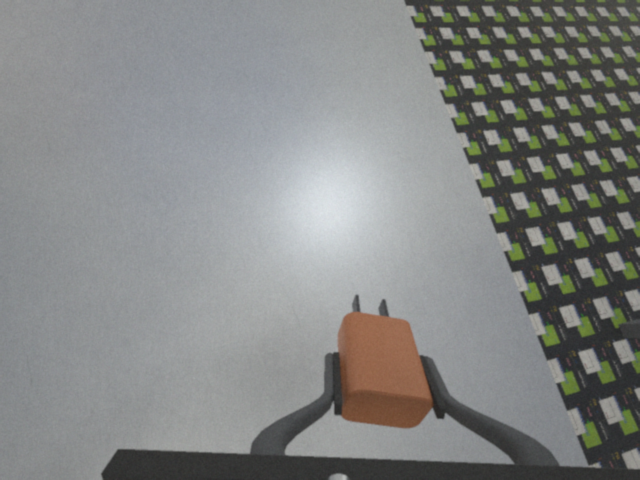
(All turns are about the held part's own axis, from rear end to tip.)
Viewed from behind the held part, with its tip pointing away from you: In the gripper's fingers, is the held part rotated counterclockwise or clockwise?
clockwise
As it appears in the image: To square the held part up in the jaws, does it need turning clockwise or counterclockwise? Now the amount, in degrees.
10 degrees counterclockwise
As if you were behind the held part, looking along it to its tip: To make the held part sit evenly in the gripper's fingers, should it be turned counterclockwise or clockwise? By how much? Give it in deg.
10 degrees counterclockwise
